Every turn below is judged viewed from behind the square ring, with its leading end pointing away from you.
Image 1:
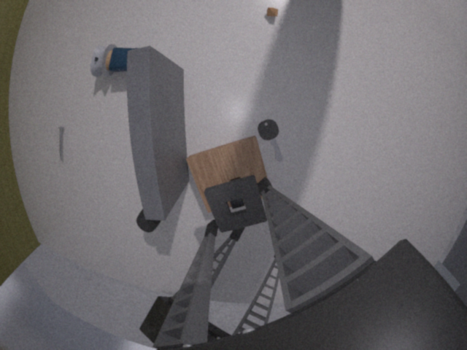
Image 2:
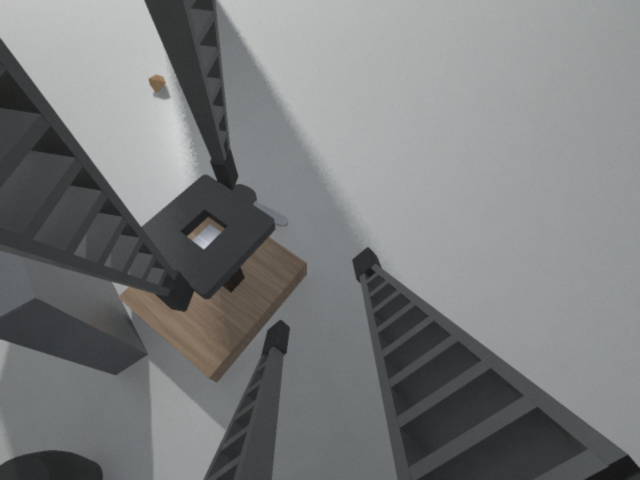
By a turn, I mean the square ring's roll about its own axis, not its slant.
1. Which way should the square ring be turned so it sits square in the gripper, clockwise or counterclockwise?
Counterclockwise
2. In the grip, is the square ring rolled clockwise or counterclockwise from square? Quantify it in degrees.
Clockwise, 26 deg
